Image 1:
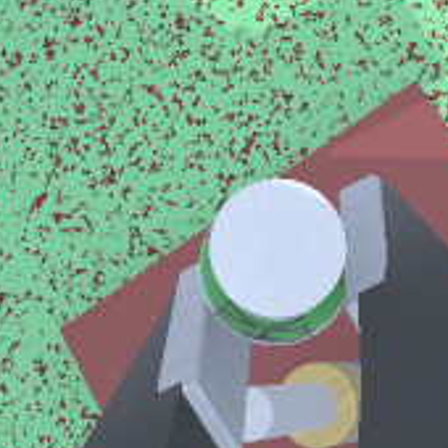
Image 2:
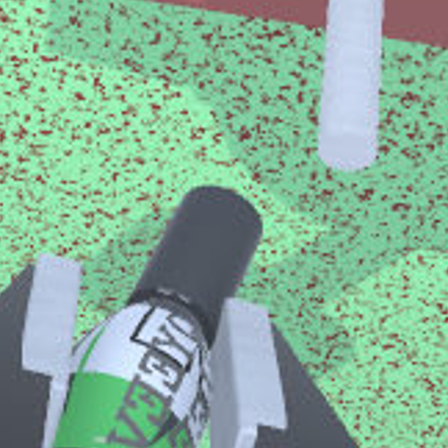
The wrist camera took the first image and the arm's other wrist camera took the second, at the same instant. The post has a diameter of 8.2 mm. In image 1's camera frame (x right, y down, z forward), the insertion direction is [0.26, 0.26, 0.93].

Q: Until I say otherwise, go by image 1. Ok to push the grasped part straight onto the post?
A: No. Tilt the grasped part's back end 17° away from the viewer, pivoting on its leading end. Move the grasped part 20 mm toward the bottom of the picture and 5 mm away from the viewer. Then guide it straight on.
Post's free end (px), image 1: [247, 414]
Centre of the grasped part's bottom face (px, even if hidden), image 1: [275, 280]
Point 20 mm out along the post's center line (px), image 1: [204, 419]
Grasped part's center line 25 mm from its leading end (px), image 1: [276, 270]
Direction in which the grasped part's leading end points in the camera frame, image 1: [-0.03, 0.26, 0.97]
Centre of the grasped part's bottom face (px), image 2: [221, 218]
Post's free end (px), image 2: [347, 152]
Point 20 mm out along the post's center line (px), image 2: [340, 274]
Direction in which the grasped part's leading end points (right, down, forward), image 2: [0.35, -0.55, 0.75]
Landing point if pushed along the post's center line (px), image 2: [224, 193]
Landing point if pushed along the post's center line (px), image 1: [283, 281]
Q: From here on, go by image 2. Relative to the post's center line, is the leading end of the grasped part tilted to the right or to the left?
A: Right
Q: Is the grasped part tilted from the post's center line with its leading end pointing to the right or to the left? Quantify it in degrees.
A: 13° right
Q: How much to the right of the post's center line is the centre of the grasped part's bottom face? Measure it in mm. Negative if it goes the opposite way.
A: -17
